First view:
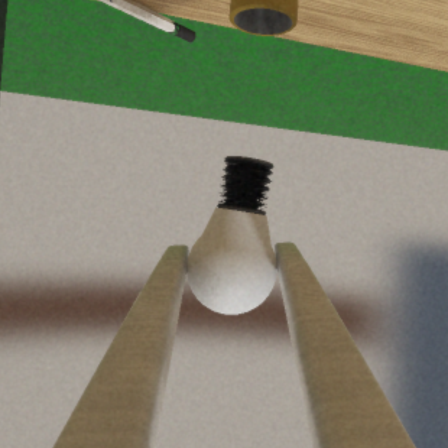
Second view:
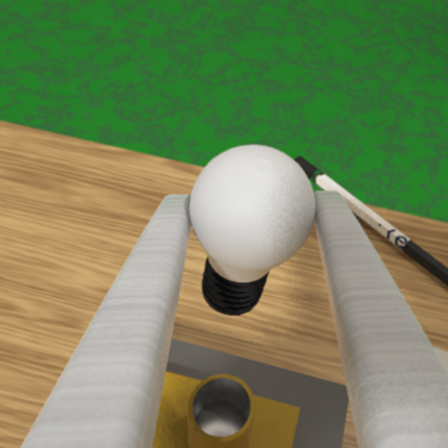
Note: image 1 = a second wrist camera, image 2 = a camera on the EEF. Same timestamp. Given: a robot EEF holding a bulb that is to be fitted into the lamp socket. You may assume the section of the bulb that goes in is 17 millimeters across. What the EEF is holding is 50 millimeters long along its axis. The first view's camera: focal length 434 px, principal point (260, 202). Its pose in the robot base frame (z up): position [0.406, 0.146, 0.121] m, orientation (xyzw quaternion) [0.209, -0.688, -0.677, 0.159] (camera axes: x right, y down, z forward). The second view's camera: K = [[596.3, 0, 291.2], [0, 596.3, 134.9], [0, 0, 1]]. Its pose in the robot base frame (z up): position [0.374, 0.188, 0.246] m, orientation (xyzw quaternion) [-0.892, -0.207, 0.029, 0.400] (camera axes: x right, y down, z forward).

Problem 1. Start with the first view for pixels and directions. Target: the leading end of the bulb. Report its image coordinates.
(249, 160)
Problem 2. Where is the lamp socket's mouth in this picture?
(263, 22)
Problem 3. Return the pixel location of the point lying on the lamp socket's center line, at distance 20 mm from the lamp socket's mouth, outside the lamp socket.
(258, 88)
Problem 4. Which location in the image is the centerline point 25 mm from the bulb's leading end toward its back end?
(237, 236)
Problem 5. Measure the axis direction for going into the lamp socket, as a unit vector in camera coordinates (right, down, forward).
[0.06, -1.00, 0.03]
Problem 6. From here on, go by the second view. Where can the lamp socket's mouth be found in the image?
(221, 406)
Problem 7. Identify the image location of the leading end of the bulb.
(231, 289)
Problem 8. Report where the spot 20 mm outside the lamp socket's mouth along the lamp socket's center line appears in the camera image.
(224, 376)
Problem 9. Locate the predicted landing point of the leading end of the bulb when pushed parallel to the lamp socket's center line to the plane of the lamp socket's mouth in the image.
(225, 357)
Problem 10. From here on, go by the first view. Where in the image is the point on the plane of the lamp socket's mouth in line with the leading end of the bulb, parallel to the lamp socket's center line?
(257, 42)
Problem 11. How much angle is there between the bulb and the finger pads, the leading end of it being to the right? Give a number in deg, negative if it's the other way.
10
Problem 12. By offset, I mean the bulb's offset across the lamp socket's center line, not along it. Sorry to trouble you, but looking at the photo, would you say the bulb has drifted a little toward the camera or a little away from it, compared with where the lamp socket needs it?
away
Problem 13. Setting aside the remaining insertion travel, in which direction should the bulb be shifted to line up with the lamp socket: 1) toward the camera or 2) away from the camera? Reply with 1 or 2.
1
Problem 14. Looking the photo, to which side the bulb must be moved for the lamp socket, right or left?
Right
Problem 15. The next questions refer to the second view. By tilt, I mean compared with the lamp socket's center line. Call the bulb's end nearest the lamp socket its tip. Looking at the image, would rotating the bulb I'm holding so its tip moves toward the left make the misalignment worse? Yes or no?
Yes
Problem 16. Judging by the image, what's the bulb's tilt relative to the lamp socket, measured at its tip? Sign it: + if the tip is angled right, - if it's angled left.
-6°
